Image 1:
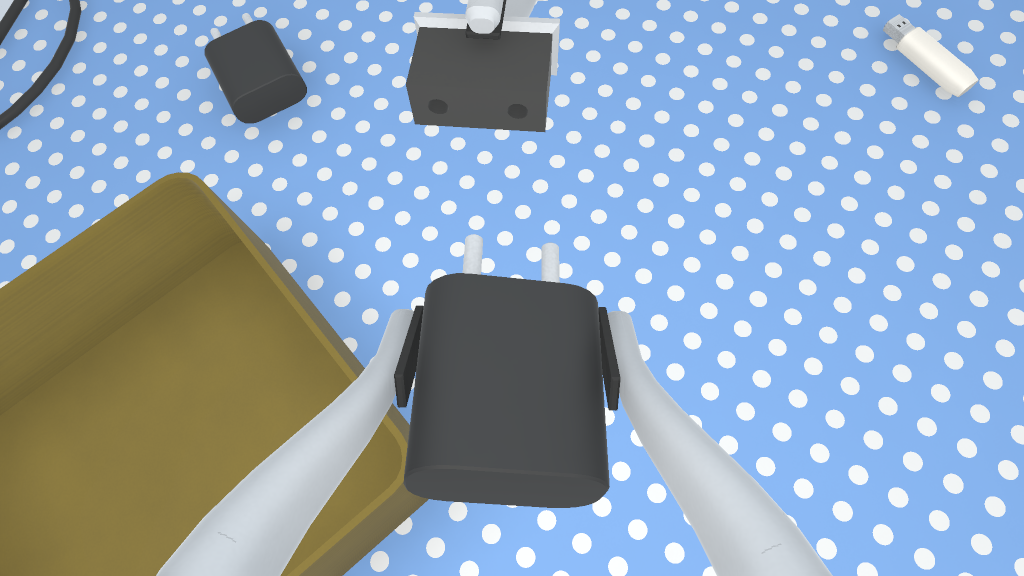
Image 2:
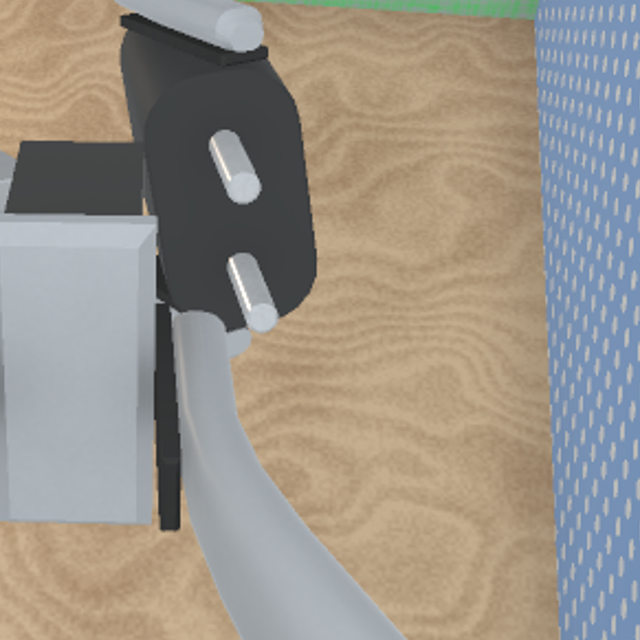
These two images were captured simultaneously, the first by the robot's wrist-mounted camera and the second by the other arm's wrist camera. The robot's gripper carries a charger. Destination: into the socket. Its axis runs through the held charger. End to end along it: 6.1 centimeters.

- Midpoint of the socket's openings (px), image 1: (477,109)
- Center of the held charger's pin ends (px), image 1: (512,242)
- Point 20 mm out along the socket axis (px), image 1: (466,177)
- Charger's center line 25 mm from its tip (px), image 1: (510,330)
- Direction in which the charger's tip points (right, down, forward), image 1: [0.02, -0.83, 0.56]
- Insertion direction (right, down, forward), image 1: [0.10, -0.88, 0.46]
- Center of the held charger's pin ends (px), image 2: (253,256)
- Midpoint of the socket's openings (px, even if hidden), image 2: (83,272)
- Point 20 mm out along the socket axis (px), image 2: (92,195)
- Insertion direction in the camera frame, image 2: [-0.03, 0.45, -0.89]
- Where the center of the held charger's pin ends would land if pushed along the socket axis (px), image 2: (265,351)
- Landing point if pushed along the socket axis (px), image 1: (521,167)

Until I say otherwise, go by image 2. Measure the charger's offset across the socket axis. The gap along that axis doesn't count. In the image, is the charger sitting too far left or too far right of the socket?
Right

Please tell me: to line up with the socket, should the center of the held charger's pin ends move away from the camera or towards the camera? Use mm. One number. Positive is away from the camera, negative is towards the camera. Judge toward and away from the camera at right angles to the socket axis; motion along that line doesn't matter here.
-11

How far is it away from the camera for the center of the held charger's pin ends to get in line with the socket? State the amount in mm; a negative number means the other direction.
-11

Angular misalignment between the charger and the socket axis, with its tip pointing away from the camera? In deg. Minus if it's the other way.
-4.5

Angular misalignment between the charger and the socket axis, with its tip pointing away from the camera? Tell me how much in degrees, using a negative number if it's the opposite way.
-4.5

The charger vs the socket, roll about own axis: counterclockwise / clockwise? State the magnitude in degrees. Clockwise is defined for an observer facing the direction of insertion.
9.4° clockwise

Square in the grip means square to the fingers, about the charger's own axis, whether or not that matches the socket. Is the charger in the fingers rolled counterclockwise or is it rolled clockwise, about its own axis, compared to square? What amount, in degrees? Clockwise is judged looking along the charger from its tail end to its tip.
9.4° clockwise

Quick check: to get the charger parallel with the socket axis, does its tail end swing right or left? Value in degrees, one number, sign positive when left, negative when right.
-6.4

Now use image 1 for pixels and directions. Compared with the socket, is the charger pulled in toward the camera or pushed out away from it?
Pushed out

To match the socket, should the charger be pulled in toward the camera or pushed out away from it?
Pulled in
